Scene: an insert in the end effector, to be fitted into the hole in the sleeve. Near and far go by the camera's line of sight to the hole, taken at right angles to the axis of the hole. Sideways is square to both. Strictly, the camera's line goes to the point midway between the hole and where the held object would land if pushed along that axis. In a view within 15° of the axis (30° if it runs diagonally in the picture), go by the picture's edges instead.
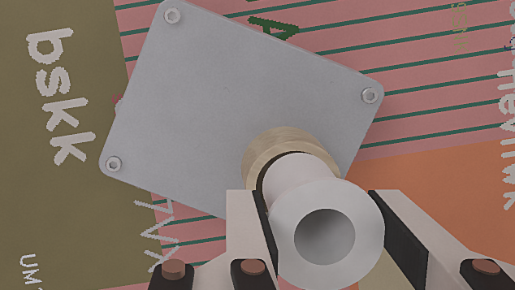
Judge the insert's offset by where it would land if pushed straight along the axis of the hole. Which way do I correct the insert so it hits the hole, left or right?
left
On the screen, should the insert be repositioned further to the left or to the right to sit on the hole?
It should be repositioned further to the left.
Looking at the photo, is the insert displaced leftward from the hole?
No
